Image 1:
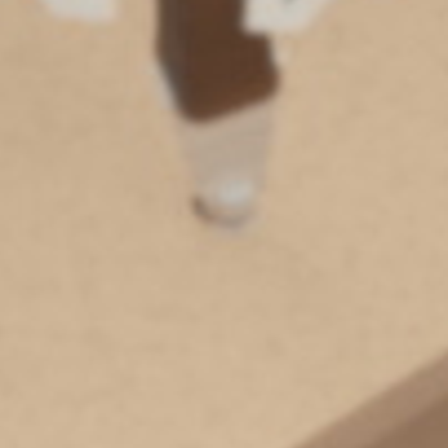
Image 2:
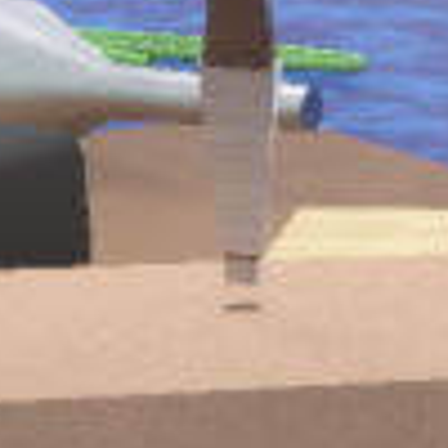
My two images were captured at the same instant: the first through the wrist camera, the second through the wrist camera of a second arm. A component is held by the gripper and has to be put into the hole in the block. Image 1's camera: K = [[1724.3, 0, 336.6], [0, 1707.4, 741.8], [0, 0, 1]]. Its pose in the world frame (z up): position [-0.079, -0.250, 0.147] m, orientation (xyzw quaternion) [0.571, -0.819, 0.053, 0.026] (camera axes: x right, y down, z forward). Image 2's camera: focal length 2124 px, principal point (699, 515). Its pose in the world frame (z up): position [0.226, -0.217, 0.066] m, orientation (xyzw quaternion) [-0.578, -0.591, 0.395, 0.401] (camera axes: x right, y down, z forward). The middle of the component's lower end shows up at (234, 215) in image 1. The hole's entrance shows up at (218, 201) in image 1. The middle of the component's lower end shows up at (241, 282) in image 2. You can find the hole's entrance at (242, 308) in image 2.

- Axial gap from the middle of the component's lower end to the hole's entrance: 2.6 mm
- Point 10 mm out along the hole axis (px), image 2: (237, 228)
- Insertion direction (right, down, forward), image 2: [-0.02, 0.93, 0.37]
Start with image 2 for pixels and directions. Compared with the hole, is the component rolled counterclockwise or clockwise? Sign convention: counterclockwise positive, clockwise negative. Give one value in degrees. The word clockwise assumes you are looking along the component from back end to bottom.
-11.7
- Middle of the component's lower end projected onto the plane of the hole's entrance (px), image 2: (243, 302)
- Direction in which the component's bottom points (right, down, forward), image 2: [-0.08, 0.90, 0.43]
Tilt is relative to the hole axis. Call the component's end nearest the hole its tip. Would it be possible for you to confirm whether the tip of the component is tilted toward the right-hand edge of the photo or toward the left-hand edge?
It is tilted toward the left-hand edge.
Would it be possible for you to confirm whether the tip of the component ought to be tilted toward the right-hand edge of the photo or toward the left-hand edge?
It ought to be tilted toward the right-hand edge.
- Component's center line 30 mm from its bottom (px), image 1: (215, 48)
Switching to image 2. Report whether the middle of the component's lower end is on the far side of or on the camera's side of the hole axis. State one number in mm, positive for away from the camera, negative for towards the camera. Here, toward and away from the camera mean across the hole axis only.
+2.6
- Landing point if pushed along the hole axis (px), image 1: (233, 225)
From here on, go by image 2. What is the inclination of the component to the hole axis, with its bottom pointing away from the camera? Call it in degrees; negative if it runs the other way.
+4.8
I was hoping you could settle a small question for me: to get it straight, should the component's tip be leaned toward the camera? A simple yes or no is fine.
Yes
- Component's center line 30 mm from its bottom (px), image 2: (239, 40)
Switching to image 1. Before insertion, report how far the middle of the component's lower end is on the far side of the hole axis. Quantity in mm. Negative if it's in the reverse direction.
-2.1
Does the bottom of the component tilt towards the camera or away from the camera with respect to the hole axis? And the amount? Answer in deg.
Towards, 1.9°
